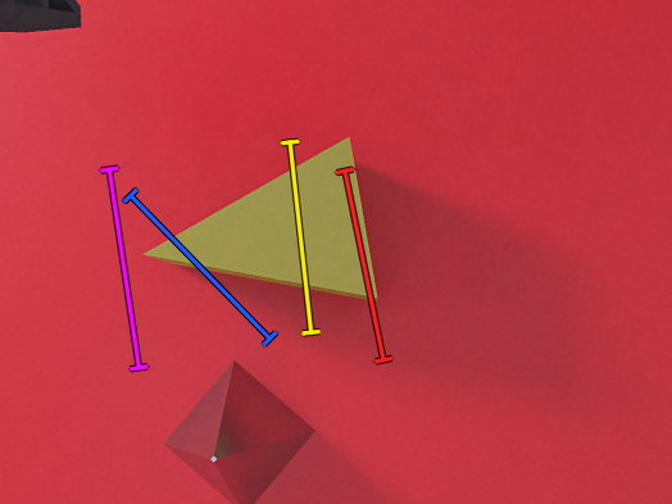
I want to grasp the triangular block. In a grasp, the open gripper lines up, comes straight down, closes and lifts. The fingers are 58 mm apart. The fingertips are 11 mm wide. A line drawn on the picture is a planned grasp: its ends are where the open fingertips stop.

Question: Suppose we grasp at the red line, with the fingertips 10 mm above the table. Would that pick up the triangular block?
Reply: No.
